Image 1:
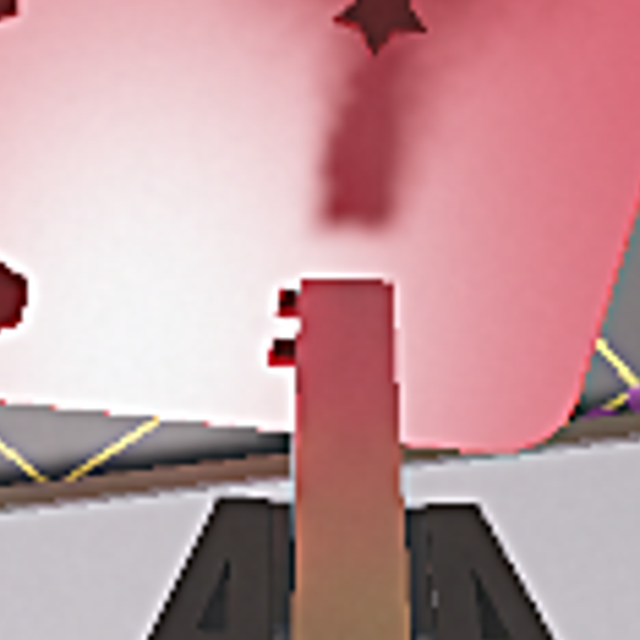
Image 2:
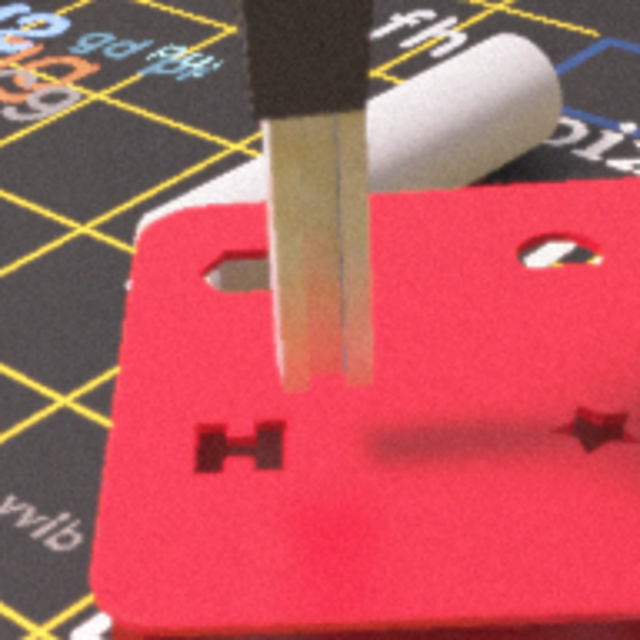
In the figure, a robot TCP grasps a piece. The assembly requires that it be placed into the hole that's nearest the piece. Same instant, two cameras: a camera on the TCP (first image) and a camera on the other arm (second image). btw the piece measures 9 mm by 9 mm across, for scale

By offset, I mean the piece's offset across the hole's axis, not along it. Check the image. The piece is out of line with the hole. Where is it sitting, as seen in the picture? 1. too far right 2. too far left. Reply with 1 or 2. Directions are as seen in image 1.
1

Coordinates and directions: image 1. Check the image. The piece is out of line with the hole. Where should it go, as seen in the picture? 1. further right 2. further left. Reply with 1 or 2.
2

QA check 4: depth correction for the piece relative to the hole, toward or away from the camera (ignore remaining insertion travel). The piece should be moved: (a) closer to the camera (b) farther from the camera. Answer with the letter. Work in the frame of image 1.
b

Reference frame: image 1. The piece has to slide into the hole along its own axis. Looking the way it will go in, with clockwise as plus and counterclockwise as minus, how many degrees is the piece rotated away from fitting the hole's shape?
-6°

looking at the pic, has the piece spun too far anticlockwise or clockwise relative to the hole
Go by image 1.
anticlockwise

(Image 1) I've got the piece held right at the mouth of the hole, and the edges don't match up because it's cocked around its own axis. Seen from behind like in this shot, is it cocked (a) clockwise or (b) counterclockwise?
b
